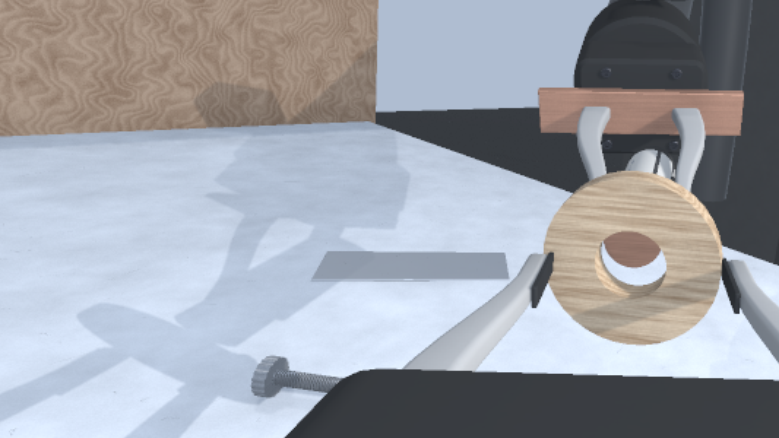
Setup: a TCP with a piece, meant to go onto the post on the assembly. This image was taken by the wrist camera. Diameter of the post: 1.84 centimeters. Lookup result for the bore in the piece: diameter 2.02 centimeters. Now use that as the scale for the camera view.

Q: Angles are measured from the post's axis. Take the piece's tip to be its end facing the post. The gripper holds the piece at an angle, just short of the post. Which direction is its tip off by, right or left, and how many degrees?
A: Right, 5 degrees
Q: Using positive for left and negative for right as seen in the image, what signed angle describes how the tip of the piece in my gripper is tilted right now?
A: -5°
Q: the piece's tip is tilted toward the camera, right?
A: yes
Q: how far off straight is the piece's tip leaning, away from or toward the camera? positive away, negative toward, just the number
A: -5°
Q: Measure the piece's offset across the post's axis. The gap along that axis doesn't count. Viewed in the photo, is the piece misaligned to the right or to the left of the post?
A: Right
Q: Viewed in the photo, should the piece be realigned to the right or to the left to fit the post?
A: Left
